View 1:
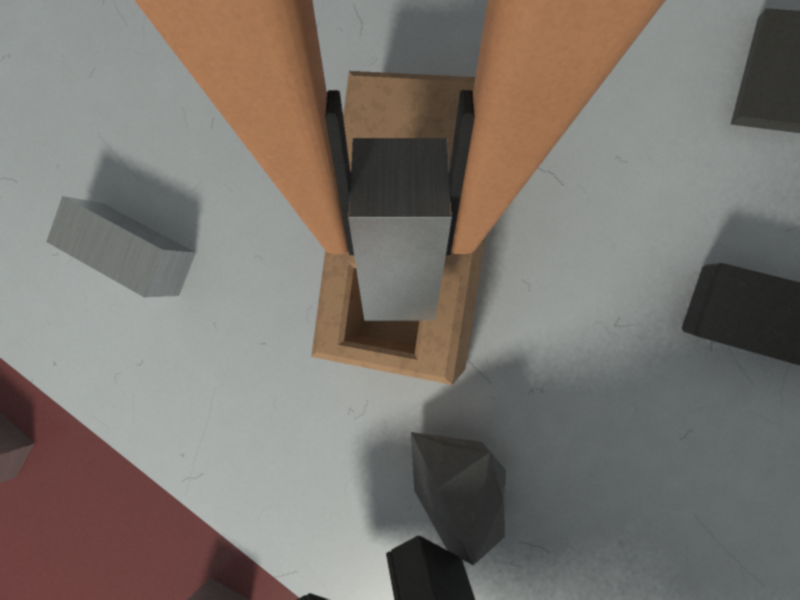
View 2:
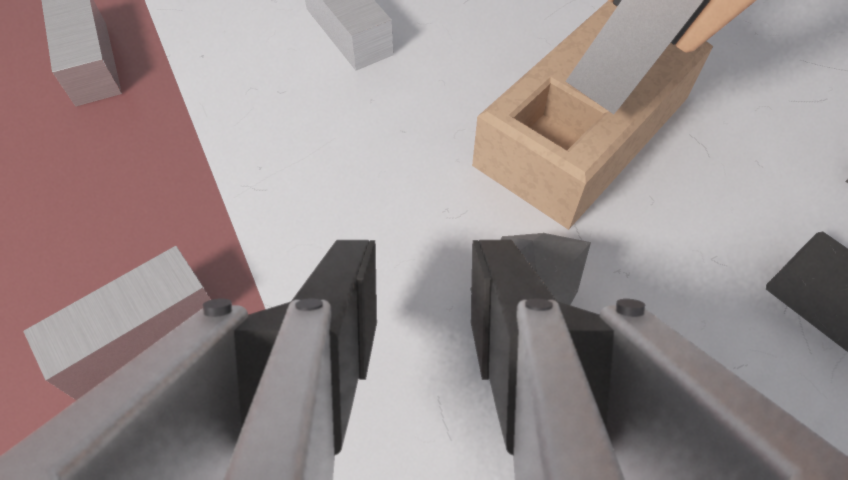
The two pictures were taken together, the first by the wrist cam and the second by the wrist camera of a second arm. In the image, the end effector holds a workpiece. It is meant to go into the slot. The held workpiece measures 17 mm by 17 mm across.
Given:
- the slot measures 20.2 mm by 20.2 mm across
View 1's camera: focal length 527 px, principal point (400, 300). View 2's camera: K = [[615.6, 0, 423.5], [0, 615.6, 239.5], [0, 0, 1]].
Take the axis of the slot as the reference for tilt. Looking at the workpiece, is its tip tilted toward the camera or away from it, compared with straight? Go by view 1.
away
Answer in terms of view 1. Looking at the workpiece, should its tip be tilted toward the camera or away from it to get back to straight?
toward
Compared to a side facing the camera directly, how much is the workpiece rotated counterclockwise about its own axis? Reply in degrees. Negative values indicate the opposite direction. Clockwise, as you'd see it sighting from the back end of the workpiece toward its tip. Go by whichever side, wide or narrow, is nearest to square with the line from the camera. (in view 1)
0
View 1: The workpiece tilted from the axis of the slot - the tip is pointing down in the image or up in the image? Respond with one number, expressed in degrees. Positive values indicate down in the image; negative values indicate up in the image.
25
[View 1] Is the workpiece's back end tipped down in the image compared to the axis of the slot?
No
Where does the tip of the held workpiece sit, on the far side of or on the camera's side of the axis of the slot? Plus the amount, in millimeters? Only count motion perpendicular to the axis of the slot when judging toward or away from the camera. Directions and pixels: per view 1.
Camera's side, 7.7 mm
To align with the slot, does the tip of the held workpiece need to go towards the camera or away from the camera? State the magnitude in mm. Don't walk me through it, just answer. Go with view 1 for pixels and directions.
Away, 7.7 mm
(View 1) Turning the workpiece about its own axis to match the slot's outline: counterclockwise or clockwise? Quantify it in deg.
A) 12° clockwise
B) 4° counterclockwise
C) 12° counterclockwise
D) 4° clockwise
A
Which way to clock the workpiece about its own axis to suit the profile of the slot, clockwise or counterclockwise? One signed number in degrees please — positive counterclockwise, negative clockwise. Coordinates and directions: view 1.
-12
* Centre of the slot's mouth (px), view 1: (382, 310)
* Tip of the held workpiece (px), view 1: (399, 288)
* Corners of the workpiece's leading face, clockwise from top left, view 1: (366, 258), (433, 258), (435, 320), (364, 320)
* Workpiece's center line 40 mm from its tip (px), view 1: (399, 189)
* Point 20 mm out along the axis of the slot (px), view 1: (357, 315)
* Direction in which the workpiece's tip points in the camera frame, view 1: [0.00, 0.42, 0.91]
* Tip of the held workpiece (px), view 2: (594, 90)
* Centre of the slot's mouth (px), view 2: (559, 112)
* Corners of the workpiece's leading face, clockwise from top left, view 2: (576, 68), (621, 99), (613, 114), (565, 81)
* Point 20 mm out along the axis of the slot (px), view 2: (572, 63)
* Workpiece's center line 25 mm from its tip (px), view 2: (648, 16)
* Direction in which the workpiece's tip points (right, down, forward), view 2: [-0.44, 0.67, 0.59]
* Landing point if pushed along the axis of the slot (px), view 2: (587, 110)
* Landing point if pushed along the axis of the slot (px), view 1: (408, 288)
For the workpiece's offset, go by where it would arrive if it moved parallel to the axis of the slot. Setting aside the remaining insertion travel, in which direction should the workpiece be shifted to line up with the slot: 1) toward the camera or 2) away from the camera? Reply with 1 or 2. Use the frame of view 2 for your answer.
1
